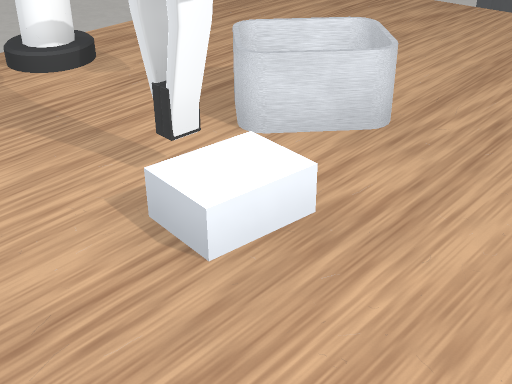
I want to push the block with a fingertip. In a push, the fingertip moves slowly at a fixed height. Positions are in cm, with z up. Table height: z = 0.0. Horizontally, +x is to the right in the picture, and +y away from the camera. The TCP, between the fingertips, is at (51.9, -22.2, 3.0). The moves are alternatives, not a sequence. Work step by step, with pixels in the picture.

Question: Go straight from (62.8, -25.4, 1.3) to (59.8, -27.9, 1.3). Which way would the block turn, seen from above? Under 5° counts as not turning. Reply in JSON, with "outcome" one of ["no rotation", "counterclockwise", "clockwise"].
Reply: Center of mass: (231, 190)
Path: (345, 174) to (300, 194)
Looking along the push, its line passes 2.6 cm left of the center of mass.
Pushing on the left turns it clockwise.
Answer: {"outcome": "clockwise"}

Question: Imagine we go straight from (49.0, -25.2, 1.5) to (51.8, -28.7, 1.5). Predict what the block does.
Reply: Center of mass: (231, 190)
Path: (130, 172) to (166, 199)
Looking along the push, its line passes 3.5 cm right of the center of mass.
Pushing on the right turns it counterclockwise.
Answer: It slides, and turns counterclockwise by about 20° (seen from above).

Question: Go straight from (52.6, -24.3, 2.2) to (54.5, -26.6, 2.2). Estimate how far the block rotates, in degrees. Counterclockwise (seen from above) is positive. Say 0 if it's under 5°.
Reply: Center of mass: (231, 190)
Path: (186, 156) to (213, 172)
The line of the push goes through the center of mass.
That leaves almost no lever to turn it.
Answer: 0

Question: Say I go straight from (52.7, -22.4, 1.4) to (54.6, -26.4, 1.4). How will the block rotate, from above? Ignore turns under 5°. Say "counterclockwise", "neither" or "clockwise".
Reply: Center of mass: (231, 190)
Path: (190, 153) to (215, 181)
Looking along the push, its line passes 0.3 cm right of the center of mass.
That leaves almost no lever to turn it.
Answer: neither

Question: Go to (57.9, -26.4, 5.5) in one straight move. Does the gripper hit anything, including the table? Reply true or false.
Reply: Path of the gripper's tip: (178, 132) to (268, 120)
Height above the table: 3.0 cm to 5.5 cm
Nothing is in the way.
Answer: false

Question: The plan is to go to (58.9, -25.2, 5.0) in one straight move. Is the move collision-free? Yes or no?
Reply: Path of the gripper's tip: (178, 132) to (285, 120)
Height above the table: 3.0 cm to 5.0 cm
Nothing is in the way.
Answer: Yes

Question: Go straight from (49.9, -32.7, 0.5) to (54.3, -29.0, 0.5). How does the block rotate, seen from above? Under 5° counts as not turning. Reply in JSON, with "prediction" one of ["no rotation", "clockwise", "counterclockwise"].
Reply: Center of mass: (231, 190)
Path: (124, 251) to (208, 216)
The line of the push goes through the center of mass.
That leaves almost no lever to turn it.
Answer: {"prediction": "no rotation"}

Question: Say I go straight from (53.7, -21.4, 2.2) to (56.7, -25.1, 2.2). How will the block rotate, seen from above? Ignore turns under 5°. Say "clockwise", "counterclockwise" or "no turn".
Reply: Center of mass: (231, 190)
Path: (206, 136) to (250, 160)
Looking along the push, its line passes 2.7 cm left of the center of mass.
Pushing on the left turns it clockwise.
Answer: clockwise
